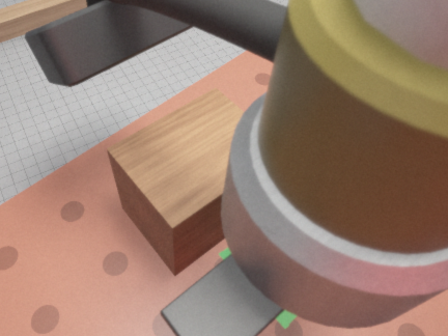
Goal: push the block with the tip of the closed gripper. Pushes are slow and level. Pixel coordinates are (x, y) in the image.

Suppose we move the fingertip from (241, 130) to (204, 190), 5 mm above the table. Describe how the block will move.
It slides along with almost no turn.
